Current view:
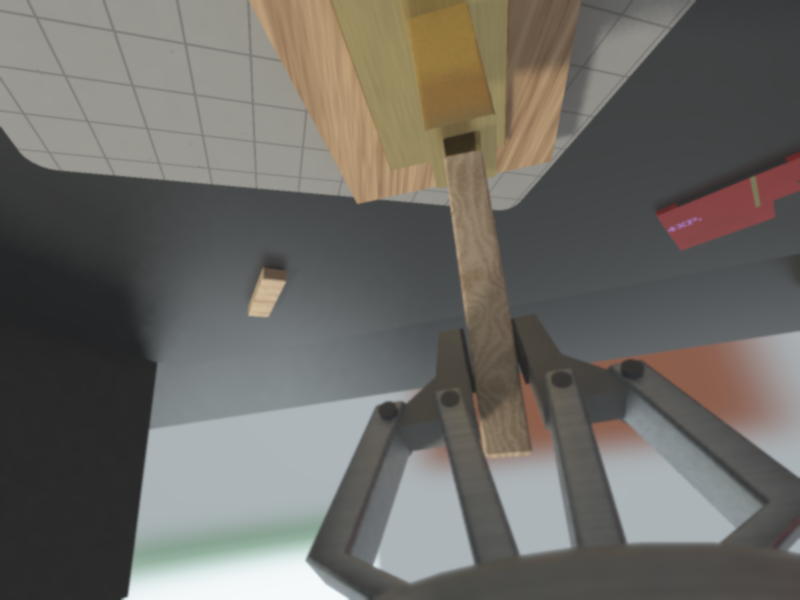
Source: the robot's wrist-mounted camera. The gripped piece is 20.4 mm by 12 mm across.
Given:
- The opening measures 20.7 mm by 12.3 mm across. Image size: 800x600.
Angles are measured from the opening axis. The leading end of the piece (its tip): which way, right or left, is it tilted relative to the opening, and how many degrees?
Right, 2°

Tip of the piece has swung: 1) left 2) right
2

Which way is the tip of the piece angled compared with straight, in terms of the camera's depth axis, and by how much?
Toward the camera, 6°

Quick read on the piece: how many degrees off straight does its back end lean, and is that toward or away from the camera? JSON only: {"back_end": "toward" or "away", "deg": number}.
{"back_end": "away", "deg": 6}

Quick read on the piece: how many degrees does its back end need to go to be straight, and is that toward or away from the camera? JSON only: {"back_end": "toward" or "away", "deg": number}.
{"back_end": "toward", "deg": 6}

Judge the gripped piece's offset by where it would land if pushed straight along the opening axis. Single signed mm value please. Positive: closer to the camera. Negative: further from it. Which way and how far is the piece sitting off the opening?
3

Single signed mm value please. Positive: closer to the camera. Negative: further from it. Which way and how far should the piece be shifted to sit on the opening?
-3

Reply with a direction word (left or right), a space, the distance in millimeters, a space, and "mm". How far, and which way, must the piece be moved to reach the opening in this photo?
right 1 mm

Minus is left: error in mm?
-1 mm
